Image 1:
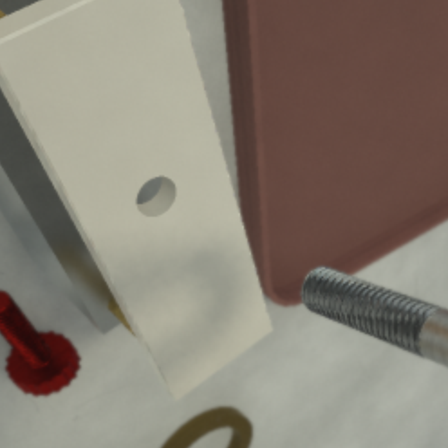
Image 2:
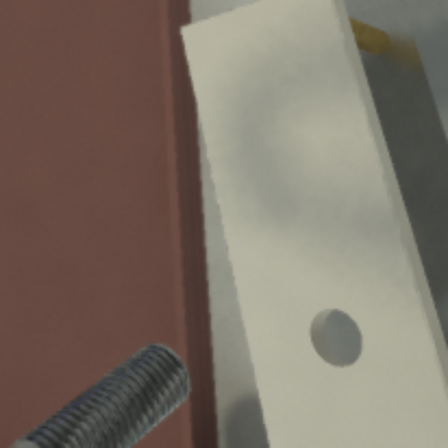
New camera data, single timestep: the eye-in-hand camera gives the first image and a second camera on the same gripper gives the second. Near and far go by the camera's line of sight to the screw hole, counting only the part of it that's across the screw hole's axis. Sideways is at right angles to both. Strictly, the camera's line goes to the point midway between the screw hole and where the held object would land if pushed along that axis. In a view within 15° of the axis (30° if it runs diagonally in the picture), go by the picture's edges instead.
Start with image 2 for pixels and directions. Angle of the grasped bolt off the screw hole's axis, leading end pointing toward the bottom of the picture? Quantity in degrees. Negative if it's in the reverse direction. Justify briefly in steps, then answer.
Leading end at [165, 372]
10 mm back along its center line: [120, 407]
If it were straight, that would be at [119, 378]
The difference has a component of 29.0 px toward the bottom of the picture
At about 9.19 px/mm, that's 29.0 / 9.19 = 3.2 mm
Its back end leans asin(3.2 / 10) = 19° that way, so its leading end points toward the top of the picture
=> -19

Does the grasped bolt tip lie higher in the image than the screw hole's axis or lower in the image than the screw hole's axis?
Lower

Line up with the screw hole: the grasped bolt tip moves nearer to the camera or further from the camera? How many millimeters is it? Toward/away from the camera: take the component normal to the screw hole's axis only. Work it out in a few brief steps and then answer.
Image 2: leading end at [165, 372], screw hole at [335, 337]
Image 1: leading end at [318, 288], screw hole at [156, 197]
Let g be the gap along the axis, d the offset away from image 2's camera, and s the offset downward in image 2
s ≈ 1.3 mm
In image 2 it looks 21.9 mm out along the axis: 0.43 g + 0.9 d - 0.01 s = 21.9
In image 1 it looks 27.7 mm out along the axis: 0.7 g + 0.23 d - 0.67 s = 27.7
Solving: g = 38.9 mm, d = 5.7 mm
=> Nearer, 5.7 mm

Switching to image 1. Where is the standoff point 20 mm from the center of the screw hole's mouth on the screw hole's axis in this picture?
[222, 254]

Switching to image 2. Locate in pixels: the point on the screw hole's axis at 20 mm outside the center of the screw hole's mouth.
[273, 345]

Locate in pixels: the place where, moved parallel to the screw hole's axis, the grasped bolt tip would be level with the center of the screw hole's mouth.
[303, 351]

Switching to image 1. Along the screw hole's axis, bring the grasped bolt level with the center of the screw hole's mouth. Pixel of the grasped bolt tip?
[180, 174]
